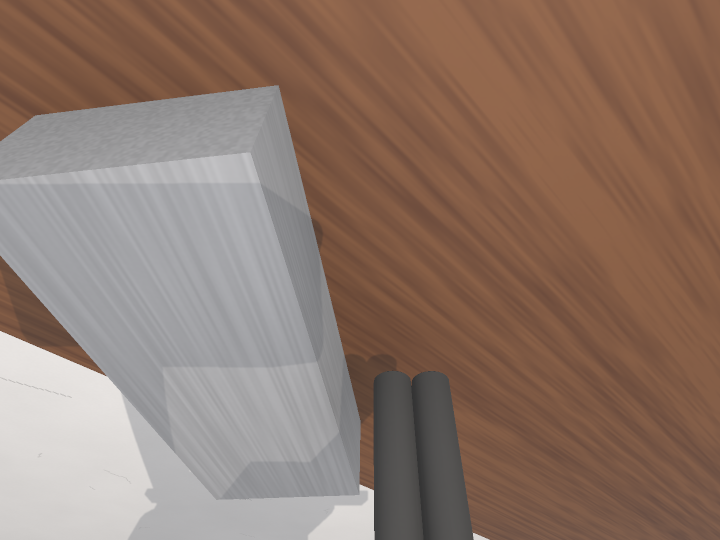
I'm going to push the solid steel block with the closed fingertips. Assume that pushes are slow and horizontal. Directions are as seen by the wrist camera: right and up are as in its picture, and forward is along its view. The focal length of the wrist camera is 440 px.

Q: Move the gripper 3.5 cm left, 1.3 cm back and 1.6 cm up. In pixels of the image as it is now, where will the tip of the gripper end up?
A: (254, 340)

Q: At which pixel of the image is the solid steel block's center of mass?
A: (238, 353)

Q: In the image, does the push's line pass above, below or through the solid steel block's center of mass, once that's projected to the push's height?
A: Above it

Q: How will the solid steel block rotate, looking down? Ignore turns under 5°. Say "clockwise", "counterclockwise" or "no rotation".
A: counterclockwise
